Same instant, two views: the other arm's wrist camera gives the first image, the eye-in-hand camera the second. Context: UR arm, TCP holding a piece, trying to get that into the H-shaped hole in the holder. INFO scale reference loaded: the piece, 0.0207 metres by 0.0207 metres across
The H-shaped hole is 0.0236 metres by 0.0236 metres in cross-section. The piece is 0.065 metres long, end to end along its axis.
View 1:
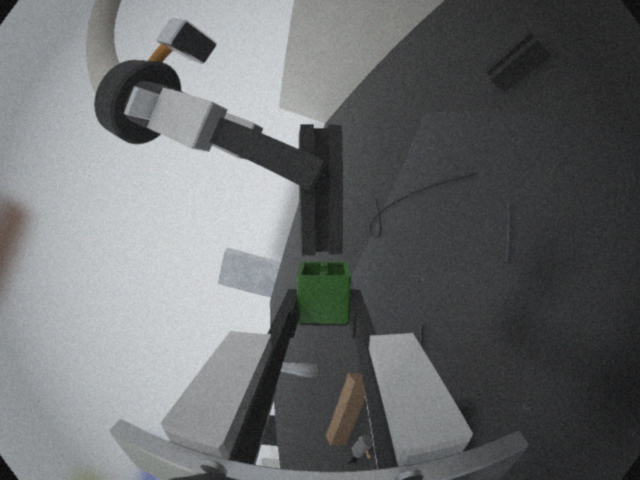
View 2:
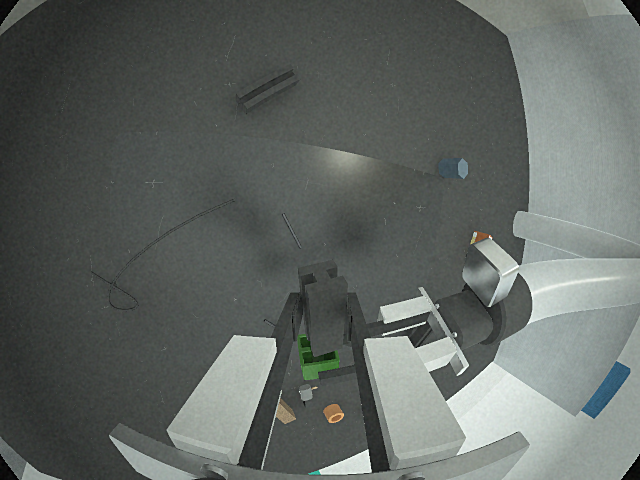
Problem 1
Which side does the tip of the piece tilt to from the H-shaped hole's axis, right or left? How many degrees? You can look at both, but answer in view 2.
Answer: 0°
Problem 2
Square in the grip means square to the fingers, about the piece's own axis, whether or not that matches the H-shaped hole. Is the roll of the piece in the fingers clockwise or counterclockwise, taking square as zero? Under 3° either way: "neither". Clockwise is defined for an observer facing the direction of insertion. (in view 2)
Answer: counterclockwise
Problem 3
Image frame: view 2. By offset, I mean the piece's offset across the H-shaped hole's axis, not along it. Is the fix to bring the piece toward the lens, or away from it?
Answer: Away from the lens, 2 mm.
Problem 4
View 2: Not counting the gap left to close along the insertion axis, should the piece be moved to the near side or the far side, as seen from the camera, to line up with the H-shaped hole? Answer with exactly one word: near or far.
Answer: far
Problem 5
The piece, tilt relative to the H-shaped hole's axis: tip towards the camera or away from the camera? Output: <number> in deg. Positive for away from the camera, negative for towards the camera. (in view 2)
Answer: 0
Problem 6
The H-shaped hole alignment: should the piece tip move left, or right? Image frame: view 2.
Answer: left
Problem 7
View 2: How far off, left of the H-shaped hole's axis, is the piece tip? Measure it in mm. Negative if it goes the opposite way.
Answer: -5
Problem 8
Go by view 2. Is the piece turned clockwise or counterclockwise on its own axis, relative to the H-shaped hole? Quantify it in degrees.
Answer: 9° counterclockwise
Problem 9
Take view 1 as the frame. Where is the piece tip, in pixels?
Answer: (320, 250)
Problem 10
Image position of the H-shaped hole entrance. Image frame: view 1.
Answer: (324, 268)
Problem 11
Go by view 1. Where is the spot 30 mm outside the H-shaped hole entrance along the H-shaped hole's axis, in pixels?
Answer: (324, 216)
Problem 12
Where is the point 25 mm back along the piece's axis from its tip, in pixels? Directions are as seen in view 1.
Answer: (319, 204)
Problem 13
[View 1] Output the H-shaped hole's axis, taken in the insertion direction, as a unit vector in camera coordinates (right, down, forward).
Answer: [0.01, 0.98, 0.18]
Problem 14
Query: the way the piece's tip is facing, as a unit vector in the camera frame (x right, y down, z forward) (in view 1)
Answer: [0.01, 0.98, 0.19]
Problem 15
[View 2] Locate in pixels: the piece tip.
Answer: (323, 341)
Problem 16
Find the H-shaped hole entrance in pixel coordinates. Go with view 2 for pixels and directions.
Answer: (317, 347)
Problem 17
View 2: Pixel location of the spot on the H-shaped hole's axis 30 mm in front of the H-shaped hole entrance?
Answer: (315, 325)
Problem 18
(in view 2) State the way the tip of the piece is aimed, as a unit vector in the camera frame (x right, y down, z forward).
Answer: [0.02, 0.82, 0.57]
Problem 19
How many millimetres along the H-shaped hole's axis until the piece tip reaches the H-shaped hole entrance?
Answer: 12 mm
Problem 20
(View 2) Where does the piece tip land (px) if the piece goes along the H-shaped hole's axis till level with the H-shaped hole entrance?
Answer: (323, 349)
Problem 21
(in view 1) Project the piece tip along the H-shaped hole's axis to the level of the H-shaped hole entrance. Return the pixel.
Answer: (320, 270)
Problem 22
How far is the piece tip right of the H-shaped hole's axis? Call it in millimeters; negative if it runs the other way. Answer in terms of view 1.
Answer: -2
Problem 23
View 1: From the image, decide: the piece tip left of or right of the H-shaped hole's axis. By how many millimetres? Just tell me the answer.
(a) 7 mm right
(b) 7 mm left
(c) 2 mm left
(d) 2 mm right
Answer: c
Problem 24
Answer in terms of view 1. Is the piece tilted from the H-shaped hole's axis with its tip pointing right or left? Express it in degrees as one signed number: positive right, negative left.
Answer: 0
